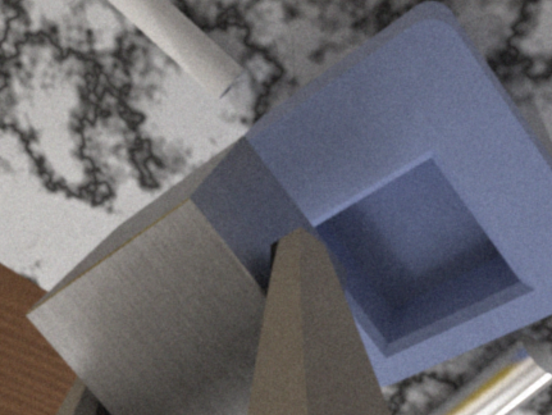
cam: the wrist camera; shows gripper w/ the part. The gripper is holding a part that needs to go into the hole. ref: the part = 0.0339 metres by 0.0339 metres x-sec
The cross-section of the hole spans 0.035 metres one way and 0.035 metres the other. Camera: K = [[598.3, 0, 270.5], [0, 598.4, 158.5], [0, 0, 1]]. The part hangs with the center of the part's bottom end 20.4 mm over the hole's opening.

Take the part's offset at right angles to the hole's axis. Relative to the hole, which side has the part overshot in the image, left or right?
Left

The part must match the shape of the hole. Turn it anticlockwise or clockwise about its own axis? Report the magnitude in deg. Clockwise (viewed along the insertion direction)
0°

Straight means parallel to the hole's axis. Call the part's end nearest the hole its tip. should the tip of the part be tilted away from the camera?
no

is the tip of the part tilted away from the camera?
yes

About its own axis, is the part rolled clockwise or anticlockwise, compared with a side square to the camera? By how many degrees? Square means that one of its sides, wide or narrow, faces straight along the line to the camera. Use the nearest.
Clockwise, 25°

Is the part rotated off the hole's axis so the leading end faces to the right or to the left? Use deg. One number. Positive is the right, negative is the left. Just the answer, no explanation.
-3

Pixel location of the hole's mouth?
(408, 261)

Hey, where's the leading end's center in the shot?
(230, 247)

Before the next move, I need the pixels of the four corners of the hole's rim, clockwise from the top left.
(301, 237), (431, 160), (522, 286), (387, 349)

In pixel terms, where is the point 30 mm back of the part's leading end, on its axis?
(185, 328)

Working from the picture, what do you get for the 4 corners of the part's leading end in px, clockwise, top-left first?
(118, 225), (243, 134), (347, 270), (218, 347)

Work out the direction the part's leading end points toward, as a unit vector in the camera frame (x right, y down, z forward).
[0.17, -0.28, 0.94]

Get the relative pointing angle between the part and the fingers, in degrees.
27°

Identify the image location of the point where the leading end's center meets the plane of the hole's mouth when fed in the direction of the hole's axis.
(256, 206)

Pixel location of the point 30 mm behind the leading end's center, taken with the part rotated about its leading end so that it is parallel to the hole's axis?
(171, 337)

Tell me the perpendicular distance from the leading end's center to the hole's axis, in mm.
36.6 mm

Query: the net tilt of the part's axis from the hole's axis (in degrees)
6°
